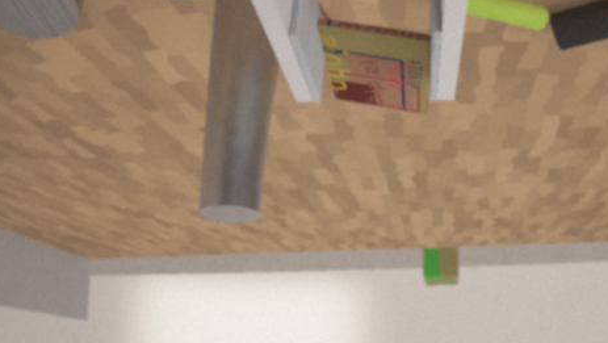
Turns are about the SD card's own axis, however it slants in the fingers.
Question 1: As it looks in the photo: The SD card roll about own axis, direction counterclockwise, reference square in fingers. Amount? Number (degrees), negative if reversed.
-12.4
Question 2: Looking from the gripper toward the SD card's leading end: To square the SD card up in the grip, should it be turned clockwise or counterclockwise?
counterclockwise
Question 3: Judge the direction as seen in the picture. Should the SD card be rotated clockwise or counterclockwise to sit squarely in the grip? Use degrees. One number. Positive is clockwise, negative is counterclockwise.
-12.4
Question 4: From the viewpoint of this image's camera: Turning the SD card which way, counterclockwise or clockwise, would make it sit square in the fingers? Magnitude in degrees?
counterclockwise, 12.4°
